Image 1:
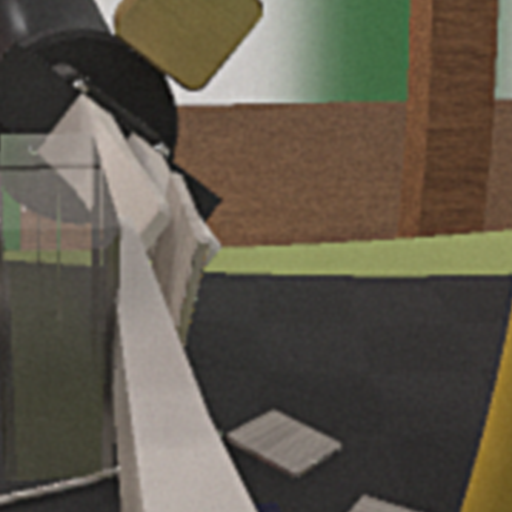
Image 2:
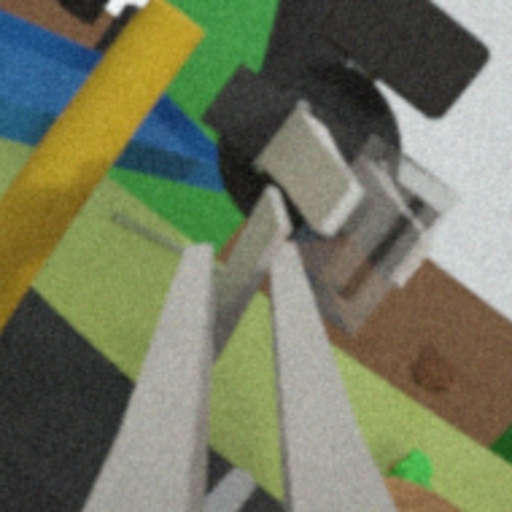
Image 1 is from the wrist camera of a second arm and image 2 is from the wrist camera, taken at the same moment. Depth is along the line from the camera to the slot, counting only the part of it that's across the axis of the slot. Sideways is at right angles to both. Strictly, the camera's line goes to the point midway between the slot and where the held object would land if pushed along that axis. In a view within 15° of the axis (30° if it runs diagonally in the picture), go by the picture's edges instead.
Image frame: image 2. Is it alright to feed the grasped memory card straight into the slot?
Not yet. Swing the grasped memory card's tail end 2° away from the camera, pivoting on its leading end. Roll it 9° clockwise, as seen from its tail end. Shift the grasped memory card 0.0231 m right and 0.0145 m away from the camera. Then guide it straight in.
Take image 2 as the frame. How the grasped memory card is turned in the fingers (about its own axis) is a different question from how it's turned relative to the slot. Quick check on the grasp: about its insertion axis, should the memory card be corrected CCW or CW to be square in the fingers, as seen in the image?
CCW
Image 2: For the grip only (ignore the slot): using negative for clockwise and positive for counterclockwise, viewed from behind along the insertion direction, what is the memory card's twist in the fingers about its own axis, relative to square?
-30°
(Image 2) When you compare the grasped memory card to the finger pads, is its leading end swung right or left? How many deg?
Left, 1°
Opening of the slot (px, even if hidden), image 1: [47, 242]
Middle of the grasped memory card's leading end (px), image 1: [188, 305]
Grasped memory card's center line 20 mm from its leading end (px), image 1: [172, 253]
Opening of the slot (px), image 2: [382, 250]
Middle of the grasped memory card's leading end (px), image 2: [242, 243]
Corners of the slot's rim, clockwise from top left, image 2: [415, 195], [426, 203], [348, 303], [337, 295]
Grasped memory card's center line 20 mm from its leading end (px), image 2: [243, 274]
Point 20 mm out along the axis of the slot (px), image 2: [408, 283]
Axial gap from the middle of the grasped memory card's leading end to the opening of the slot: 0.0028 m
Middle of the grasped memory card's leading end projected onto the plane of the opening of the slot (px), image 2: [241, 239]
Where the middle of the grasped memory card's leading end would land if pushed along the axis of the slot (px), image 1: [191, 314]
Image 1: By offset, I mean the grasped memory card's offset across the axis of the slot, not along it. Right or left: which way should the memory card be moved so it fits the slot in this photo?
left
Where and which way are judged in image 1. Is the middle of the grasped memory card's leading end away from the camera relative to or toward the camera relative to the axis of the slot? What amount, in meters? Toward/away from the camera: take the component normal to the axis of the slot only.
Away, 0.0193 m
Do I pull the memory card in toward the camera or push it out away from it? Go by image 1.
Pull it in toward the camera, 19.3 mm.
